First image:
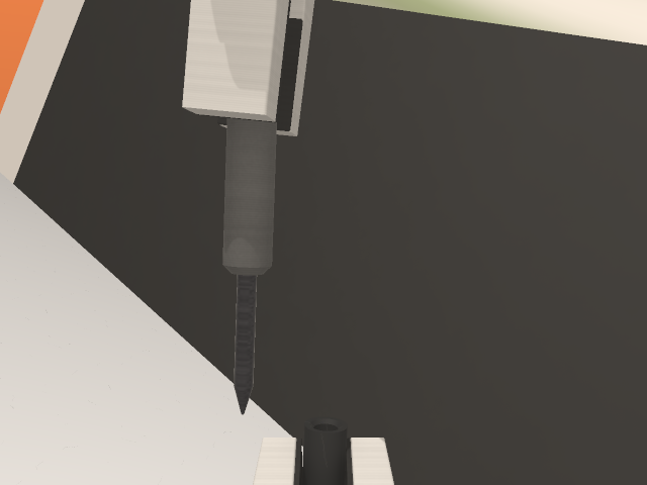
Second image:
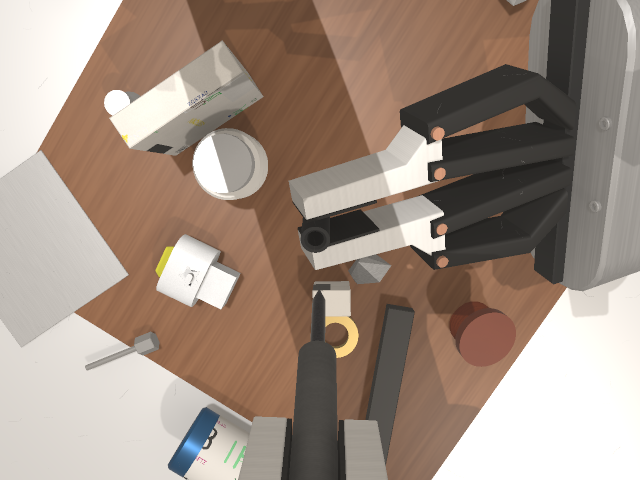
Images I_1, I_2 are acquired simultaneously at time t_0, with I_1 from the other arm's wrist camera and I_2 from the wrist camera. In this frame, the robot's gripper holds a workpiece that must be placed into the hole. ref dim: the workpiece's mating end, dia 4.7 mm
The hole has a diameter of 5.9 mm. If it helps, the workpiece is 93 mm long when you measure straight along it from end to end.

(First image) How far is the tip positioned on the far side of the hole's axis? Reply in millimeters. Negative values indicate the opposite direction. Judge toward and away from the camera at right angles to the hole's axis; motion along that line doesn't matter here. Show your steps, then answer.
The first image: tip at (242, 414), hole at (325, 424)
The second image: tip at (319, 290), hole at (315, 239)
Let g be the gap along the axis, d the offset away from the first image's camera, and s the offset to the right in the first image
s ≈ -19.9 mm
In the first image it looks 1.4 mm out along the axis: 0.93 g + 0.36 d + 0.03 s = 1.4
In the second image it looks 2.4 mm across the axis (right is positive): -0.97 d - 0.24 s = 2.4
Solving: g = 1.2 mm, d = 2.4 mm
=> 2.4
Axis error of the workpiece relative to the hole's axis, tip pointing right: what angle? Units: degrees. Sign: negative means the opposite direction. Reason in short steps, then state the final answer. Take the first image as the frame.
Tip at (242, 414)
50 mm back along its center line: (249, 205)
If it were straight, that would be at (250, 205)
The difference has a component of 1.0 px left
At about 4.28 px/mm, that's 1.0 / 4.28 = 0.2 mm
Its rear end leans asin(0.2 / 50) = 0° that way
=> 0
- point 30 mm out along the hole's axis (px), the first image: (331, 299)
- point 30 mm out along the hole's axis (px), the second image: (312, 287)
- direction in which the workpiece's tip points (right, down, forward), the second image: [0.02, -0.47, 0.88]
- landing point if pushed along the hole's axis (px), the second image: (319, 288)
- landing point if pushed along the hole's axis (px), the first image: (242, 418)
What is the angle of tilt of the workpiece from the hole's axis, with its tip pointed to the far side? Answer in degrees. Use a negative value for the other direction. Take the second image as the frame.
0
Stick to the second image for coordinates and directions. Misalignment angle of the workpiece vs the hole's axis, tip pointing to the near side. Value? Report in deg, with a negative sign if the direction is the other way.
0
